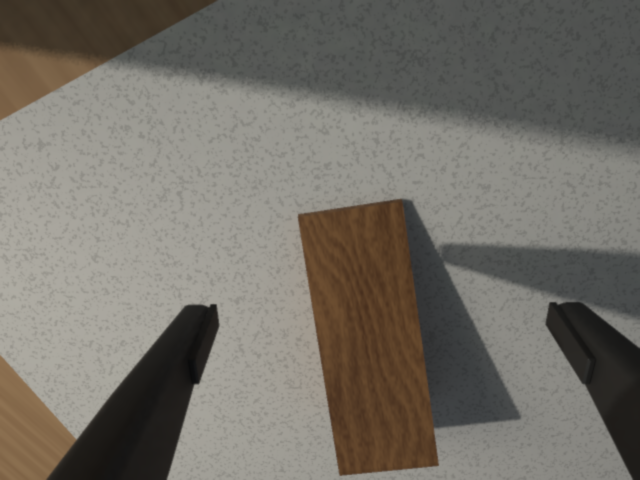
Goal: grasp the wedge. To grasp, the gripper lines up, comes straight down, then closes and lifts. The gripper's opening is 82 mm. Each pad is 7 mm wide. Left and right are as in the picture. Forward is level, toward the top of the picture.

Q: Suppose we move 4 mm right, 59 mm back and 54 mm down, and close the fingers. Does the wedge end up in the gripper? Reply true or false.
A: true

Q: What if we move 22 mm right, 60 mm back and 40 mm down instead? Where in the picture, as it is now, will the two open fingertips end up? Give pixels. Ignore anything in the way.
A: (313, 390) and (537, 390)

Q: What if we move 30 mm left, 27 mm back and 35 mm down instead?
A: (160, 322) and (403, 321)

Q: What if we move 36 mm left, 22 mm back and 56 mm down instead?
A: (158, 278) and (380, 277)
